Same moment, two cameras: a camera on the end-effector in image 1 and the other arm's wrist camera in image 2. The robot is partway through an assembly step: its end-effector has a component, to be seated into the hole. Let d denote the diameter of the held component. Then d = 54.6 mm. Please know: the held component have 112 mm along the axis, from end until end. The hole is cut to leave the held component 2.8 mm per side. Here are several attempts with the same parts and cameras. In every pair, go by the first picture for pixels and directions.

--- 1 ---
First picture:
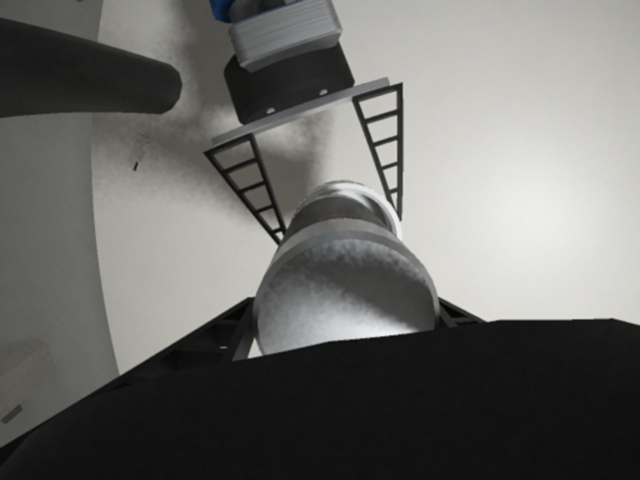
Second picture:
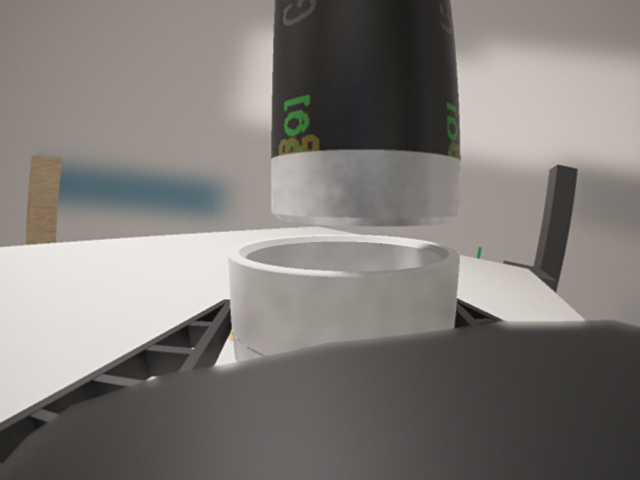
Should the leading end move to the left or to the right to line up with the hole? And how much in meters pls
0.0071 m right

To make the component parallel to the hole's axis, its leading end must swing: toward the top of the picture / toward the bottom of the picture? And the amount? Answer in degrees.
0.0°
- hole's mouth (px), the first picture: (345, 240)
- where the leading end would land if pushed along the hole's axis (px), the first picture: (333, 237)

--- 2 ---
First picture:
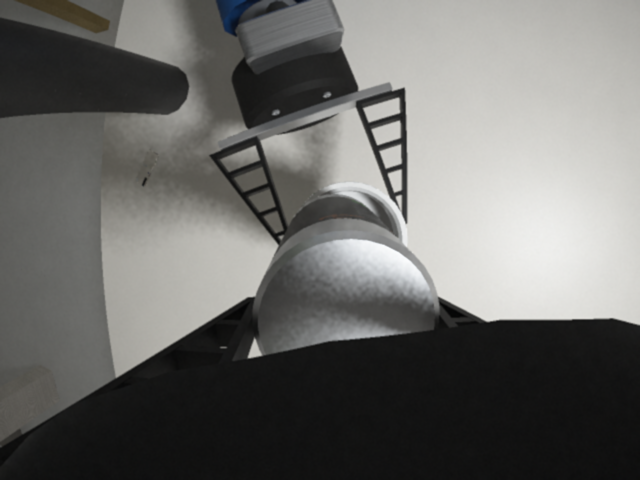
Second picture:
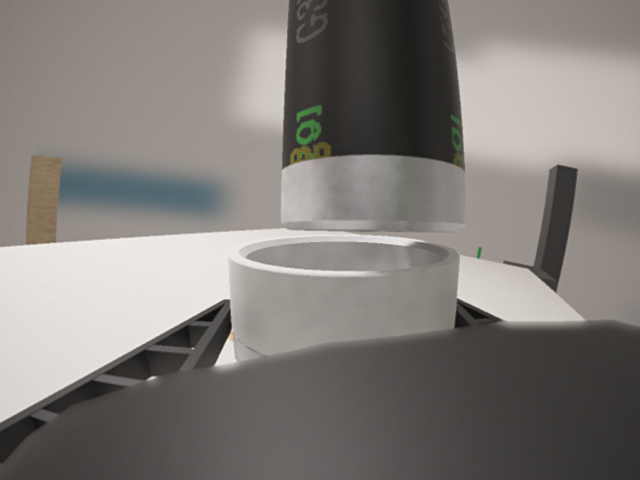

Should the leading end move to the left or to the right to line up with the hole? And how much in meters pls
0.0091 m right

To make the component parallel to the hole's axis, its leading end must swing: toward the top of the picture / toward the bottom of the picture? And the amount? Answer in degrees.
6.7° down
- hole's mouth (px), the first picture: (349, 240)
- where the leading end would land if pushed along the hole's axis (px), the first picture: (334, 239)

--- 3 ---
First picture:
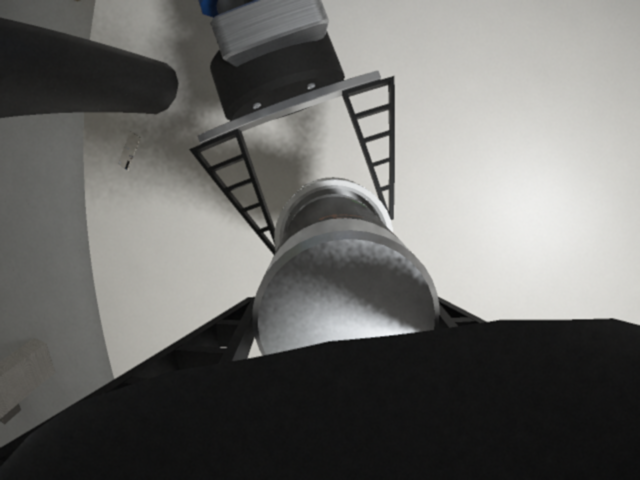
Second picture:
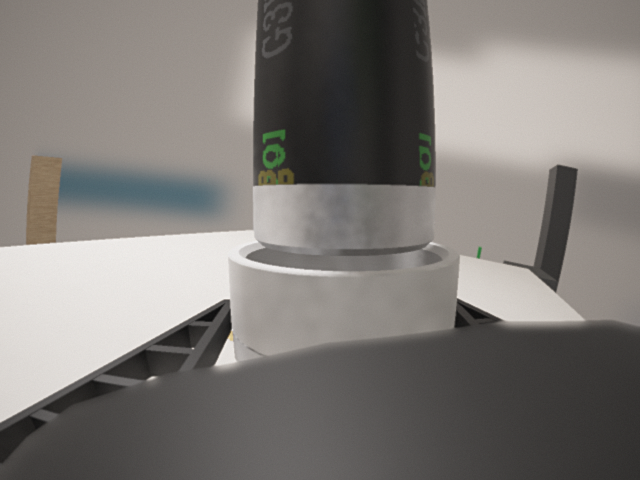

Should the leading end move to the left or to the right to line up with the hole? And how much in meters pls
0.0000 m

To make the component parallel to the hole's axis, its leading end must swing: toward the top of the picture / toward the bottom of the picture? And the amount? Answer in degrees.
0.0°
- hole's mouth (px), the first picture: (334, 239)
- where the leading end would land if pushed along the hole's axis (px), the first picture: (334, 239)

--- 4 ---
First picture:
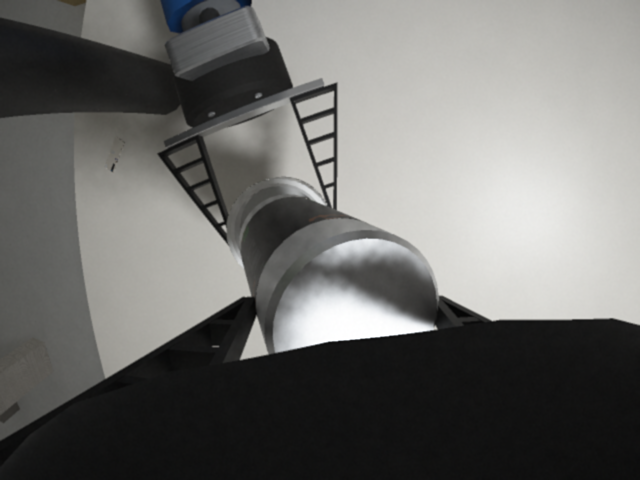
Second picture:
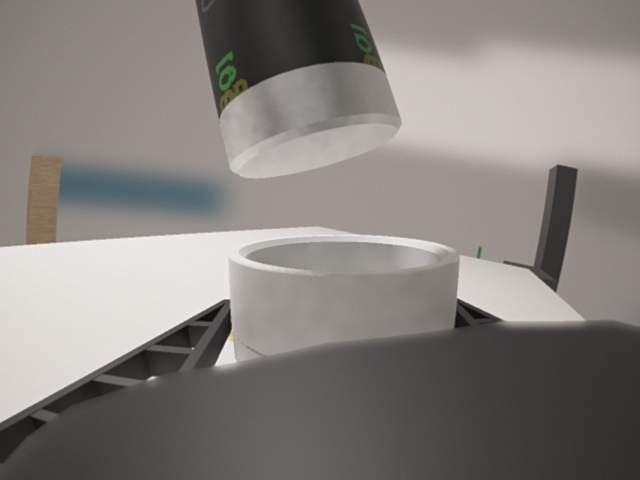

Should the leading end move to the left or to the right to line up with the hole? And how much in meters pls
0.0082 m left

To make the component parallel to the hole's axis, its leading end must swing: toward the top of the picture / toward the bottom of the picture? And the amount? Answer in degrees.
0.5° down
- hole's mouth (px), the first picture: (278, 232)
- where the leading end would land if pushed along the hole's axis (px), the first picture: (290, 232)

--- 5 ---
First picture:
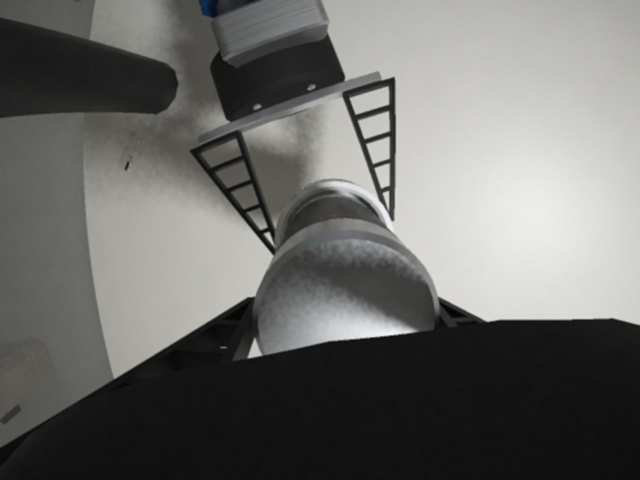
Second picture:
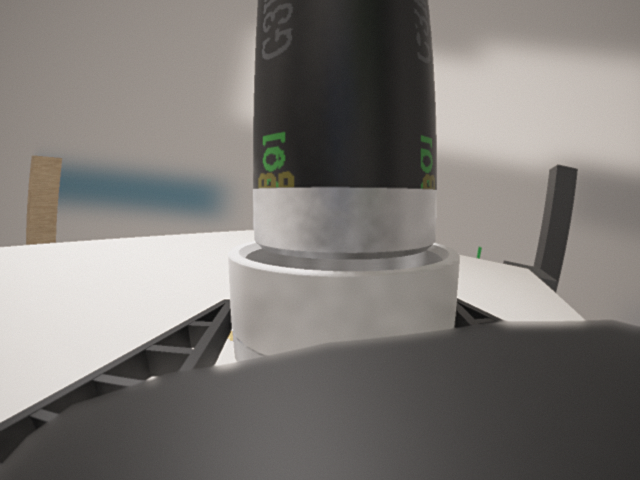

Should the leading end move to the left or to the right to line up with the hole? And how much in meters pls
0.0004 m right

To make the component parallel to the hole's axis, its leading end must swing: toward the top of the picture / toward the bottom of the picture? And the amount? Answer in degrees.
0.0°
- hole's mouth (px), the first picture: (334, 241)
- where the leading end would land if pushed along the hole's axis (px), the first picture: (333, 240)

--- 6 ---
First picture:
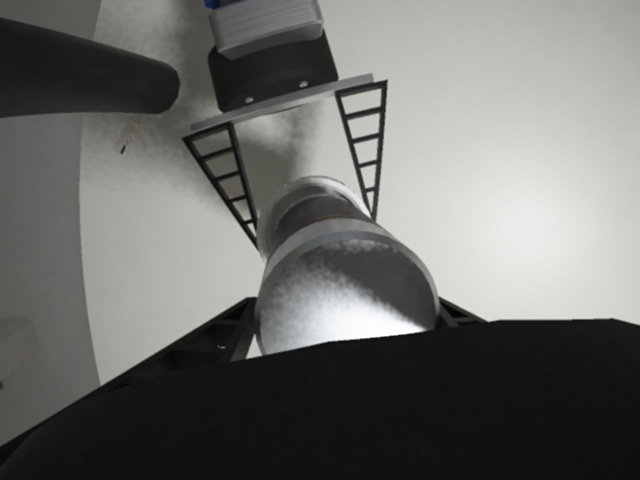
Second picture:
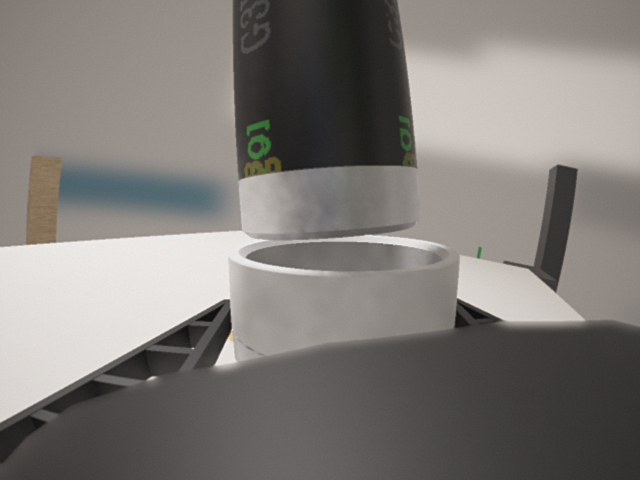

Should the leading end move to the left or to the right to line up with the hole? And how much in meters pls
0.0041 m left

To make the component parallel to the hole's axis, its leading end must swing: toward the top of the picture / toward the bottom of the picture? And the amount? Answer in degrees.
0.2° down
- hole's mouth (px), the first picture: (314, 236)
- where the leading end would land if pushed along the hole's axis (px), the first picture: (321, 238)
